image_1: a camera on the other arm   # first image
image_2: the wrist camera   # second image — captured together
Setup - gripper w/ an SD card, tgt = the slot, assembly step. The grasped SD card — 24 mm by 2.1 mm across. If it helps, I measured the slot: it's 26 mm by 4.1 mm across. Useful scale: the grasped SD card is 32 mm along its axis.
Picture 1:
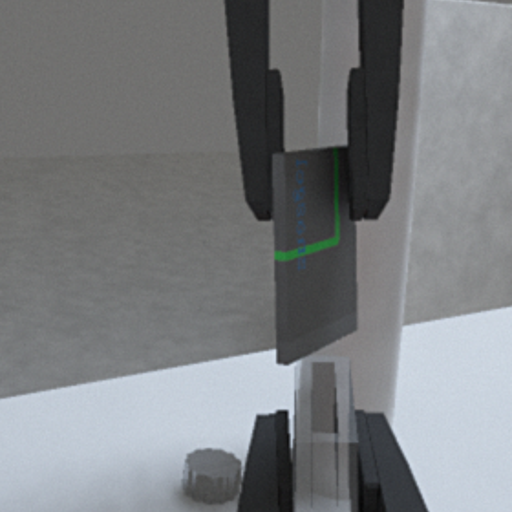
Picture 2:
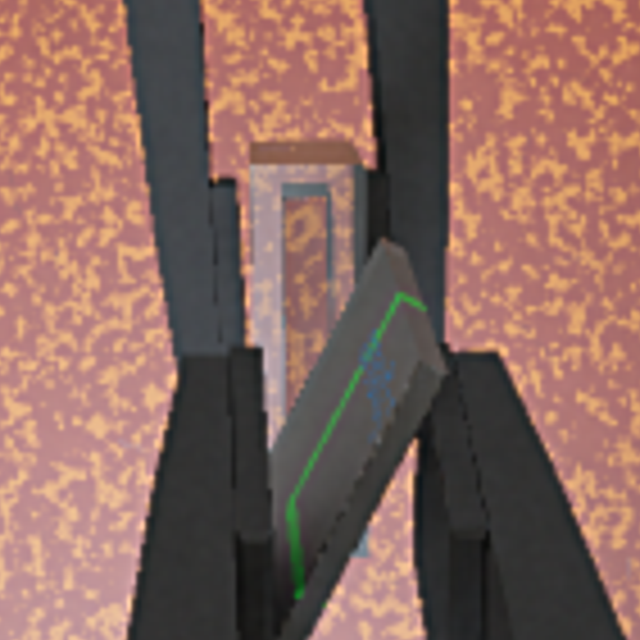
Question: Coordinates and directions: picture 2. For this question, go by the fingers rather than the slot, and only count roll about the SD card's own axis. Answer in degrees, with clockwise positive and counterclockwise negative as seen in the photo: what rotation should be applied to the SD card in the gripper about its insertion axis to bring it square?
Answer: -28°
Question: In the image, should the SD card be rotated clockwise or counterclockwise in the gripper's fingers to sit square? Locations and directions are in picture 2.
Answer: counterclockwise
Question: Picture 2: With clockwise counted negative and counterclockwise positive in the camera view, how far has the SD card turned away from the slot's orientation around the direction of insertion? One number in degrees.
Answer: -28°
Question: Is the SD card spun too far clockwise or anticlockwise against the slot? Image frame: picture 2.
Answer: clockwise
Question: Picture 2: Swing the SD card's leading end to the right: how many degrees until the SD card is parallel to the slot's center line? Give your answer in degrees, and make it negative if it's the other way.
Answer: +1
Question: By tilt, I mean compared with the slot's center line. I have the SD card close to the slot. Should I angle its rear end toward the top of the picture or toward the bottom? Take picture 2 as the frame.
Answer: Top
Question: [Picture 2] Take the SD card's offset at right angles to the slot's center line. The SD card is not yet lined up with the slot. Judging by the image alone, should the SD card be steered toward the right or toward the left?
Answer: Toward the left
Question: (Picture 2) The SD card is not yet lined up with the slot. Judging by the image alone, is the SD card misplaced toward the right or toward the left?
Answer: Toward the right
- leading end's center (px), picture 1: (319, 346)
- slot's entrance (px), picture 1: (323, 394)
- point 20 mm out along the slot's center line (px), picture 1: (324, 276)
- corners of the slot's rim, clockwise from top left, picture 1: (311, 361), (334, 362), (338, 433), (311, 432)
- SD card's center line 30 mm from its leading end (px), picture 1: (316, 161)
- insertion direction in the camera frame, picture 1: [0.01, 0.99, 0.17]
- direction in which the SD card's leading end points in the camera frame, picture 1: [0.02, 1.00, 0.04]
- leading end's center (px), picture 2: (321, 377)
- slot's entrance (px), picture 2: (309, 359)
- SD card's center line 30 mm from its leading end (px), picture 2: (346, 519)
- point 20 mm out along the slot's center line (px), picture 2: (317, 406)
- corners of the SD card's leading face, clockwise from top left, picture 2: (381, 236), (404, 248), (262, 519), (239, 506)
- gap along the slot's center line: 8 mm
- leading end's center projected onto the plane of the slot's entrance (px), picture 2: (318, 359)
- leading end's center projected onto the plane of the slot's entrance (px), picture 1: (319, 394)
